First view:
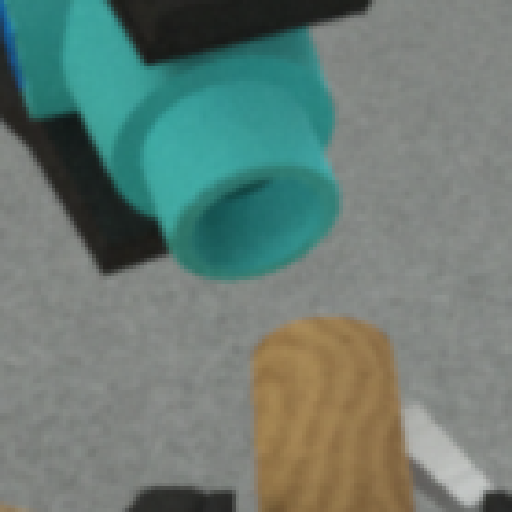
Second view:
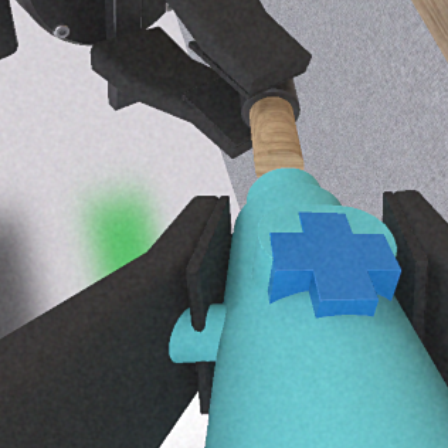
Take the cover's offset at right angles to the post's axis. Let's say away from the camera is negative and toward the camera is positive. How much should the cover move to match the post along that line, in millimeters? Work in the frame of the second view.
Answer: -5 mm
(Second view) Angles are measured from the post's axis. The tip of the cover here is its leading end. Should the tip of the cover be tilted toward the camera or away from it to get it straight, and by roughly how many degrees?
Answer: Toward the camera, 16°
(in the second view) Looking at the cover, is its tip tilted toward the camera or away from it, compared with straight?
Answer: away
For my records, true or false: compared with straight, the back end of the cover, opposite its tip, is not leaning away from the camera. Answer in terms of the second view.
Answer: True
